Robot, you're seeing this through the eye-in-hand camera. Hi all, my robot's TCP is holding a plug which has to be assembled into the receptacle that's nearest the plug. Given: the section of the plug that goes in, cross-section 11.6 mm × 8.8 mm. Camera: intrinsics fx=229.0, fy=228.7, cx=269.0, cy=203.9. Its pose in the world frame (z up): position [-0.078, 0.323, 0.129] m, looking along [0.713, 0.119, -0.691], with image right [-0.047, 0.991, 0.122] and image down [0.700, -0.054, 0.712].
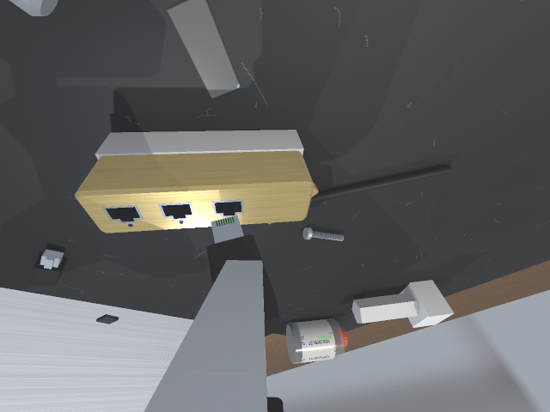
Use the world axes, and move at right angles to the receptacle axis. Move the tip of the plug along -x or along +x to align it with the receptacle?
+x
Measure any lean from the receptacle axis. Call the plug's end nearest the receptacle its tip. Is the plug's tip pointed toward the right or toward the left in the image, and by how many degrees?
Toward the left, 11°
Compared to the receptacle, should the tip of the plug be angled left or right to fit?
Right.
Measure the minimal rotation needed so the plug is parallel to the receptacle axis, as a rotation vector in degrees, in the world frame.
[11, 3, 0]
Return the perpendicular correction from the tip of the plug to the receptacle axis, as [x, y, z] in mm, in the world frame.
[1.9, 1.2, 0.0]
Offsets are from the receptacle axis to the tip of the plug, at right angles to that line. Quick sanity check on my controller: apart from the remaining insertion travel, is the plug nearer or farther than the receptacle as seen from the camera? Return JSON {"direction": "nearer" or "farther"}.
{"direction": "nearer"}
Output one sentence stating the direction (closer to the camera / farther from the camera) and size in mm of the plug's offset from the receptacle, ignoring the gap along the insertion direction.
The plug is 1.8 mm closer to the camera.
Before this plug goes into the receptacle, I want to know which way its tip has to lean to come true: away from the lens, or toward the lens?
Toward the lens
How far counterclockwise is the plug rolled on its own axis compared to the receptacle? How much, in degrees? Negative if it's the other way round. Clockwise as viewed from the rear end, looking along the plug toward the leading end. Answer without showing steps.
+3
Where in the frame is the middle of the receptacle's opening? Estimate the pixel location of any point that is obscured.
[228, 207]
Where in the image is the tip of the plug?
[225, 223]
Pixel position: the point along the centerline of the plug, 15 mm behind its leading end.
[232, 249]
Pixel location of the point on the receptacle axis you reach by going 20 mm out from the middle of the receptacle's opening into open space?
[228, 241]
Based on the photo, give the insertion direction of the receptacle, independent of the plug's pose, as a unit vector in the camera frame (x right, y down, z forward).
[-0.12, -0.71, 0.69]
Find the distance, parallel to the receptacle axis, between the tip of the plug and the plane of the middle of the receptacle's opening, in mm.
11.4 mm
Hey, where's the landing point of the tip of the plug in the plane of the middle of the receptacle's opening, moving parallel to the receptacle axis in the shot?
[225, 204]
